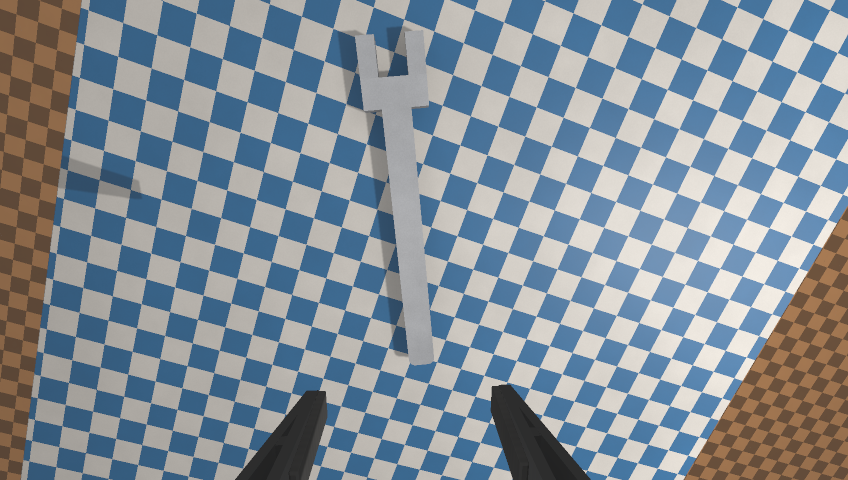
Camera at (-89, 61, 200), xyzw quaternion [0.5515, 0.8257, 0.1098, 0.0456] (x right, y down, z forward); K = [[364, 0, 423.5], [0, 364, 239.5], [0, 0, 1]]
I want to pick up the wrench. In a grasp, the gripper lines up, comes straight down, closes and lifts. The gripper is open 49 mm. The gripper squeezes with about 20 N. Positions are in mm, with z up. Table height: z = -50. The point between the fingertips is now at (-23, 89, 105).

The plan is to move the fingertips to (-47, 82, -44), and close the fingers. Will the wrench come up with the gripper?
Yes.
